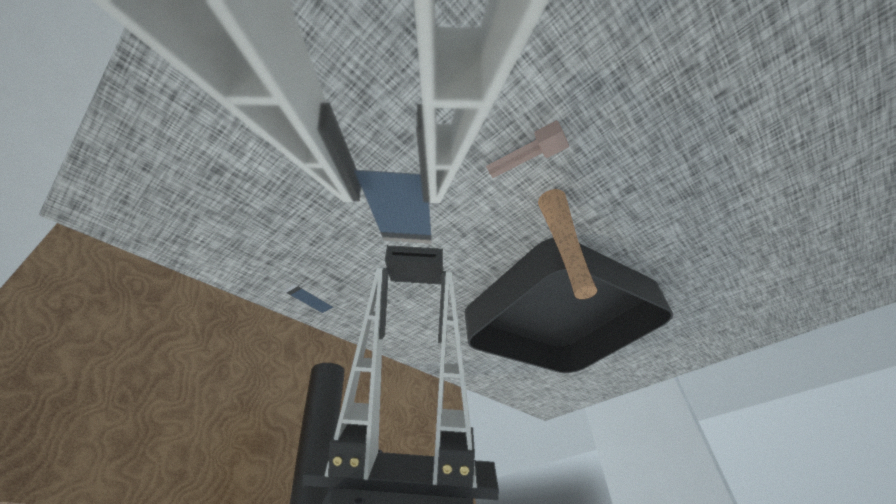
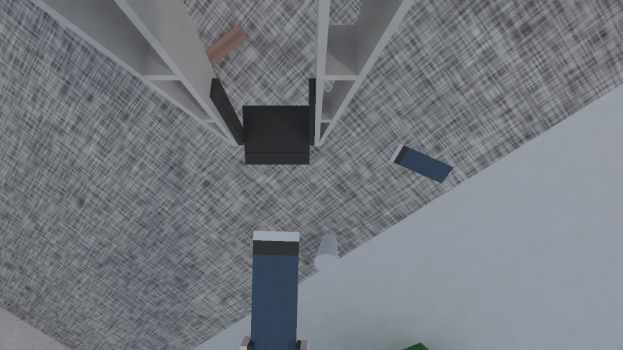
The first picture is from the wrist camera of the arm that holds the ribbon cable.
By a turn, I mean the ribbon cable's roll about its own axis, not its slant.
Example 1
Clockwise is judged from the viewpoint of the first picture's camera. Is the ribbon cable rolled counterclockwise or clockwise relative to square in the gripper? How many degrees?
3° clockwise
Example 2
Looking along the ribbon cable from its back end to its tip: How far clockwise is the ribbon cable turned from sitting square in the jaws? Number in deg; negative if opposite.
3
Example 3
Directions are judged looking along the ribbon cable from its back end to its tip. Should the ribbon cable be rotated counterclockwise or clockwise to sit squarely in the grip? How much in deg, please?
3° counterclockwise
